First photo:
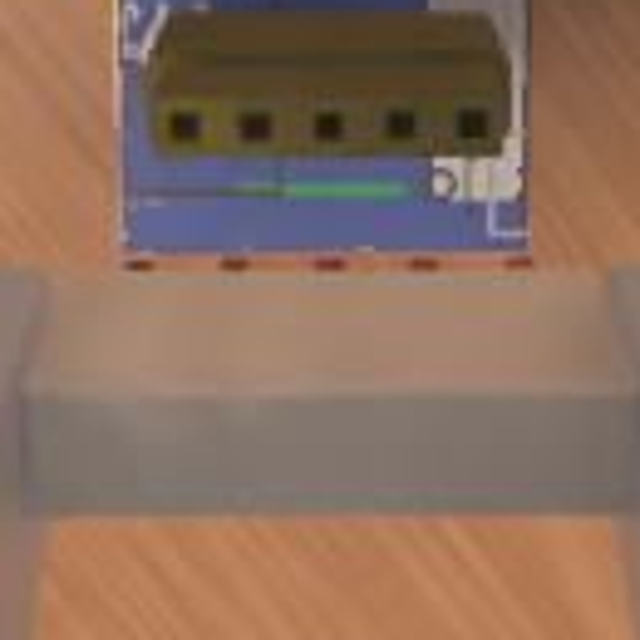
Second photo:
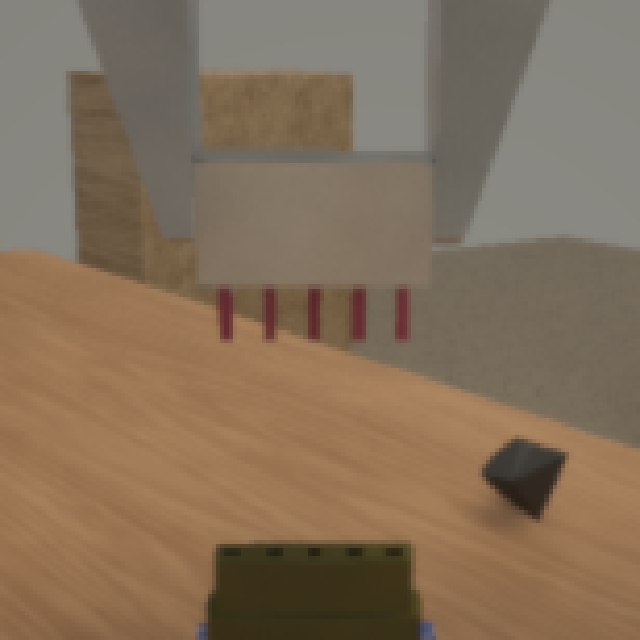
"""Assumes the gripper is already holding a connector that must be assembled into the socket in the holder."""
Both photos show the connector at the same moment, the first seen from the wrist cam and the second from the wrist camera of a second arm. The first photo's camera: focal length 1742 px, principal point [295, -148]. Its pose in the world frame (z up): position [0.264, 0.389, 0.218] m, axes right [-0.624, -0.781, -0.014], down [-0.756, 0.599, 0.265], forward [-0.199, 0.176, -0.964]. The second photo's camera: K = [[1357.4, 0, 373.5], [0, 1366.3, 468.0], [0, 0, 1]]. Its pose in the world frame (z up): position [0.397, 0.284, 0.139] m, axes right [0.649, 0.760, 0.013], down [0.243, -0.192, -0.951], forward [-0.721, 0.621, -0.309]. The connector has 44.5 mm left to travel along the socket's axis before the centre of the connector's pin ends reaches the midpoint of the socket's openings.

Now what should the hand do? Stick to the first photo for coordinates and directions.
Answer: It's lined up and straight, so slide it straight in.
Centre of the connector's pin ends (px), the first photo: [329, 272]
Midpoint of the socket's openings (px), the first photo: [328, 126]
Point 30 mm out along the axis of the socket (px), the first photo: [328, 216]
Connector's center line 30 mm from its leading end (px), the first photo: [330, 432]
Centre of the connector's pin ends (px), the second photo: [314, 338]
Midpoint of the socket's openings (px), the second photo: [314, 550]
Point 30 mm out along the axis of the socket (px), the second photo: [314, 411]
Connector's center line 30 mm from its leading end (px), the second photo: [314, 174]
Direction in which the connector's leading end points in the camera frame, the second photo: [-0.02, 0.90, 0.44]
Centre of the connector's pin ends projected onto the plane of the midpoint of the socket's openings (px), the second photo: [314, 550]
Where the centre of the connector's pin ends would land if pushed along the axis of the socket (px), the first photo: [328, 127]
